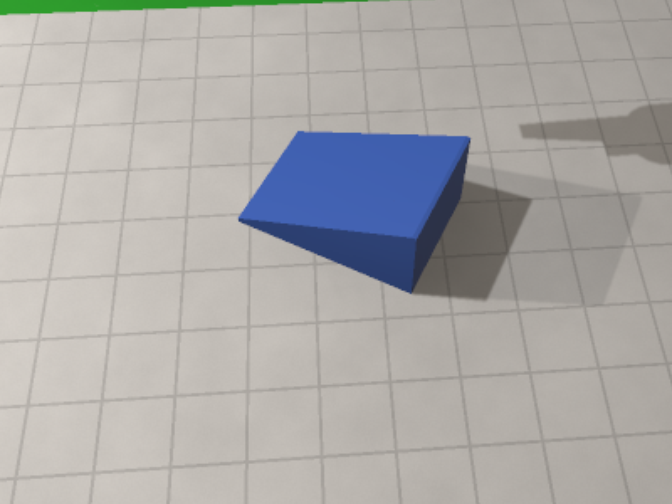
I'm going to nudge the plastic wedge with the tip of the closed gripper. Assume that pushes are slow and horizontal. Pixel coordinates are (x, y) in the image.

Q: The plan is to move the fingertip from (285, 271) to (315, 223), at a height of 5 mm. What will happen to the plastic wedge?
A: It slides, and turns clockwise by about 15° (seen from above).
